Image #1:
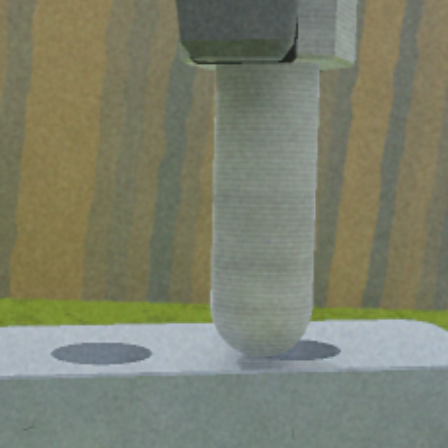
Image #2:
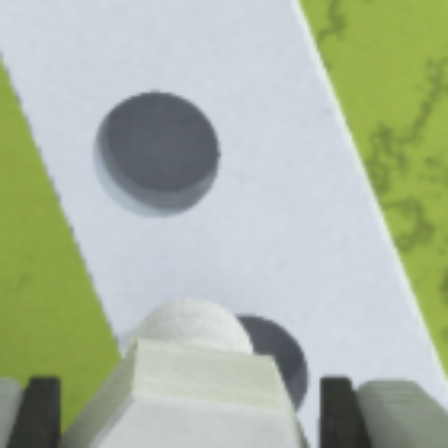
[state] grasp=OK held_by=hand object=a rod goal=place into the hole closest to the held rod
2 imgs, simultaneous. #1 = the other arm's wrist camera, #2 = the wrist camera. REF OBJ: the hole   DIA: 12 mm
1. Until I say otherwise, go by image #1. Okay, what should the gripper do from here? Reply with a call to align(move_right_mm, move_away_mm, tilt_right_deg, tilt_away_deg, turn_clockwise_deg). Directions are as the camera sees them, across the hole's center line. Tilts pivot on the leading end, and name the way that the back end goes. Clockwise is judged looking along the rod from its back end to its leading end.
align(3.6, 4.8, 0, -3, 0)
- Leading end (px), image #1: (259, 355)
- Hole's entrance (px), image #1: (290, 349)
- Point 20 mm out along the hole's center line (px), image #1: (294, 182)
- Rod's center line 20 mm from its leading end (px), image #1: (264, 183)
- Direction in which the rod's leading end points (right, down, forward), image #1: [-0.02, 1.00, 0.10]
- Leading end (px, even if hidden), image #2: (189, 346)
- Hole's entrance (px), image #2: (245, 376)
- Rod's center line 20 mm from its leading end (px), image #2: (189, 407)
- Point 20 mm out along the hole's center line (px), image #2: (239, 441)
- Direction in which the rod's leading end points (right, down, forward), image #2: [0.02, -0.10, 0.99]
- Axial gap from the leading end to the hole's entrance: 0.2 mm
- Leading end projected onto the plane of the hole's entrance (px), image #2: (190, 346)
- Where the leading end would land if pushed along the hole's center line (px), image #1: (259, 357)
